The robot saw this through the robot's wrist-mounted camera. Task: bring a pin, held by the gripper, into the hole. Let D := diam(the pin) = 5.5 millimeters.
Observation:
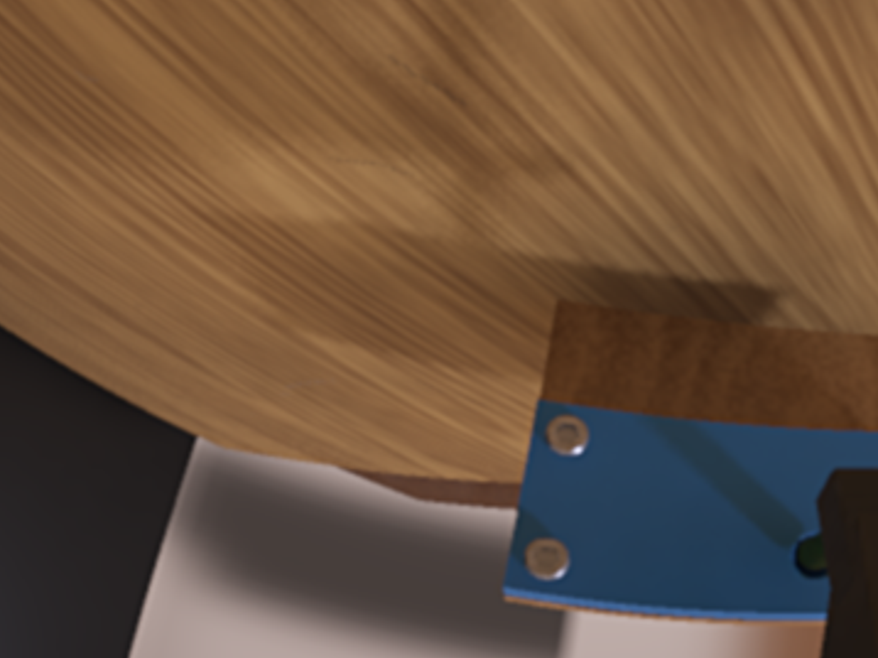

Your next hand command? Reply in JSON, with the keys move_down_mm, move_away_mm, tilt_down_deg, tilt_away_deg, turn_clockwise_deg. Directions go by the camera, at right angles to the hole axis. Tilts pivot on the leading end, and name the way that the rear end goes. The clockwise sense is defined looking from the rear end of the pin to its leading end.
{"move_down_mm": 0.6, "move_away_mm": 0.5, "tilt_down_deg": 1, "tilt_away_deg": 0, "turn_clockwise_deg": 0}
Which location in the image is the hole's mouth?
[815, 555]
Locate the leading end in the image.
[814, 552]
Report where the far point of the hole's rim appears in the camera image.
[836, 548]
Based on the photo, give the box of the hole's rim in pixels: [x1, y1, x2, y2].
[793, 534, 837, 577]
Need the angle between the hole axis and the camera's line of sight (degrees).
21
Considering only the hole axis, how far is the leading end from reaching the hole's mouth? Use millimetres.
1.4 mm
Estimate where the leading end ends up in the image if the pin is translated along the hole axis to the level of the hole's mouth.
[811, 553]
